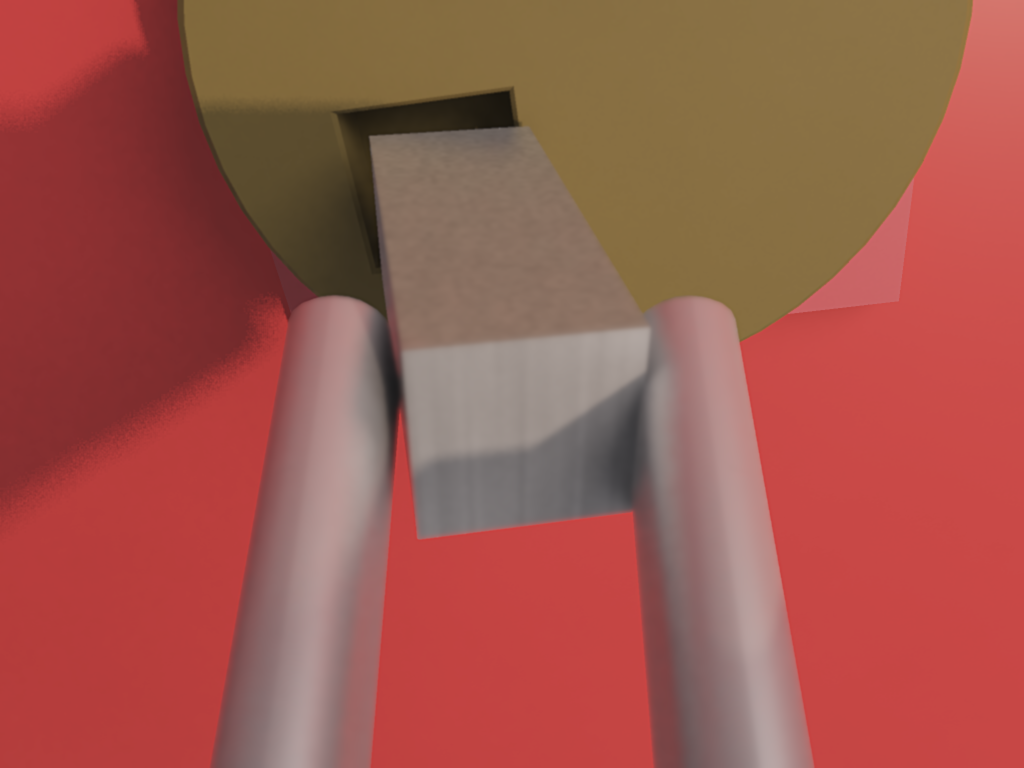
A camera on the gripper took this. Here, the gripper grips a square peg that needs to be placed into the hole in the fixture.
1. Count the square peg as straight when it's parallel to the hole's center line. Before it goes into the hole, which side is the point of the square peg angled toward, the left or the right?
It's angled toward the left.
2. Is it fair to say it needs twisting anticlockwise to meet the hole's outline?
Yes
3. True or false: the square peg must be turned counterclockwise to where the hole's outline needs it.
True
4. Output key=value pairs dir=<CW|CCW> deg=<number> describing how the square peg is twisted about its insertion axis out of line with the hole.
dir=CW deg=8
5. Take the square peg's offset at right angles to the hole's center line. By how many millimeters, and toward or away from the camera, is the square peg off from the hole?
1 mm away from the camera.
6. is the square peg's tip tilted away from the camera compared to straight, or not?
yes
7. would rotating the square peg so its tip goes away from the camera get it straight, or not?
no
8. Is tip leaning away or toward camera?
away
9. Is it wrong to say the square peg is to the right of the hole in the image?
No
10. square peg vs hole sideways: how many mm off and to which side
3 mm, right
